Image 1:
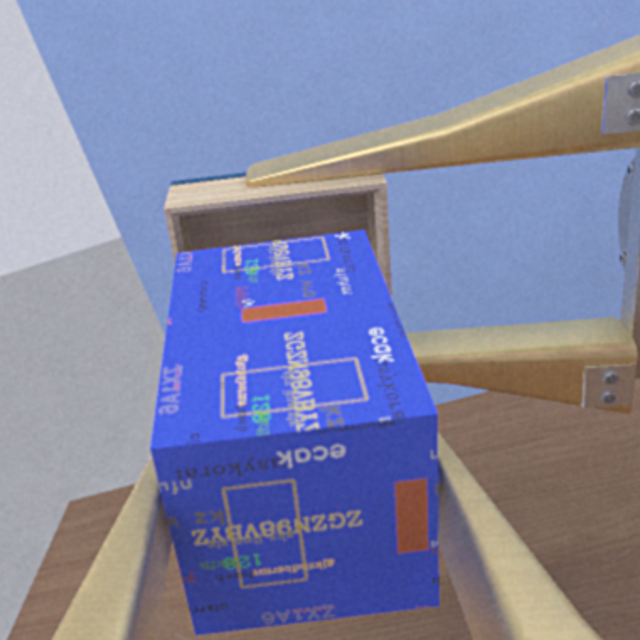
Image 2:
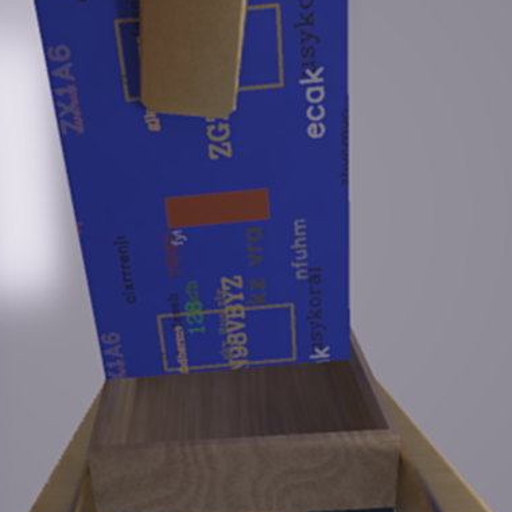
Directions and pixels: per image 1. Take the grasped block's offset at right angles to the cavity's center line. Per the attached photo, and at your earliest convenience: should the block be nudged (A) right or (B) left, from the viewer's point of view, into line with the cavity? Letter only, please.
A
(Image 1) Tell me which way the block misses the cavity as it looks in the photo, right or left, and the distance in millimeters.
Left, 2.9 millimeters
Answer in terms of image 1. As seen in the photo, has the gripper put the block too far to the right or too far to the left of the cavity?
It has put it too far to the left.
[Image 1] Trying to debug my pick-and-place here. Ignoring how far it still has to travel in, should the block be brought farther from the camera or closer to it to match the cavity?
Closer
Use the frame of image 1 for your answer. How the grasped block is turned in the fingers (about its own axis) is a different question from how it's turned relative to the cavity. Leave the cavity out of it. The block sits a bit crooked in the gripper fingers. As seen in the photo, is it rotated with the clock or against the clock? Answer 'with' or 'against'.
against
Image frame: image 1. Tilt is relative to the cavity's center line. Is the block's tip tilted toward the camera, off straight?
Yes.
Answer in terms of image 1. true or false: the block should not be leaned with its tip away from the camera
false
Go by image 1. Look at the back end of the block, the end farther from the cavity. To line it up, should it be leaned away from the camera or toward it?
Toward it
